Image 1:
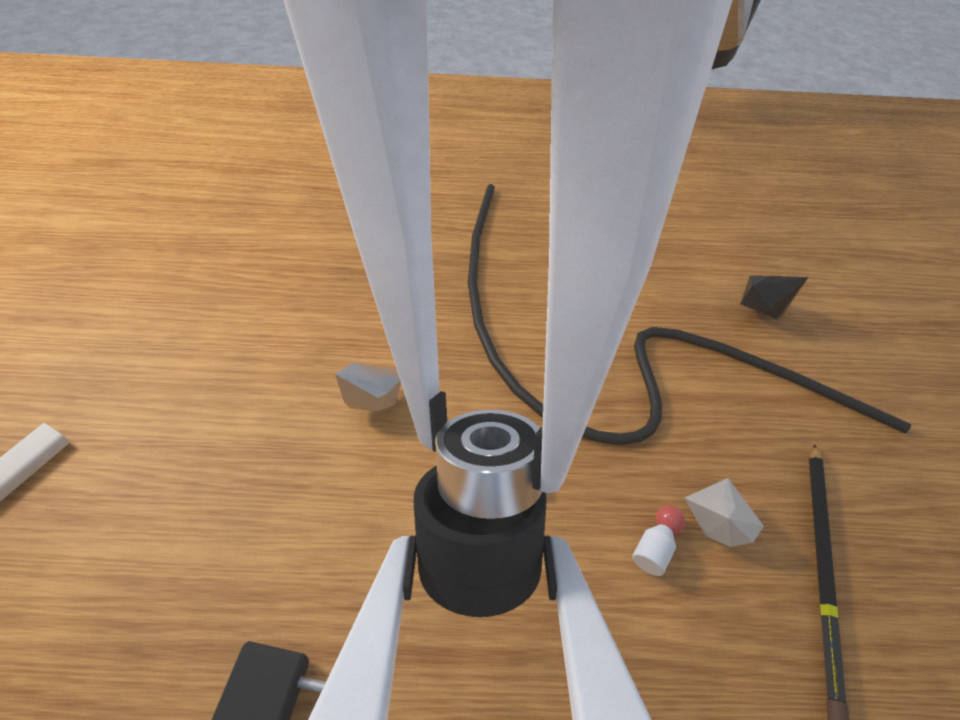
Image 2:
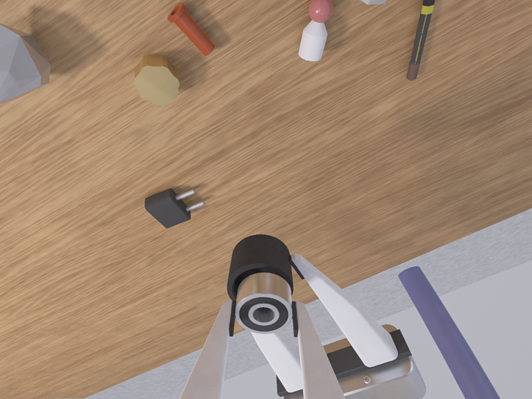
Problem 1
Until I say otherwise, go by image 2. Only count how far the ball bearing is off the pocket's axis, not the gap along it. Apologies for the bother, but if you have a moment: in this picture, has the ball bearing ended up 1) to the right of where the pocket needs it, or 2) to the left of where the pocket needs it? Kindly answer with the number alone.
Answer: 1
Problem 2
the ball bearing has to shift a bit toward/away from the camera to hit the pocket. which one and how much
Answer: away, 1.5 mm
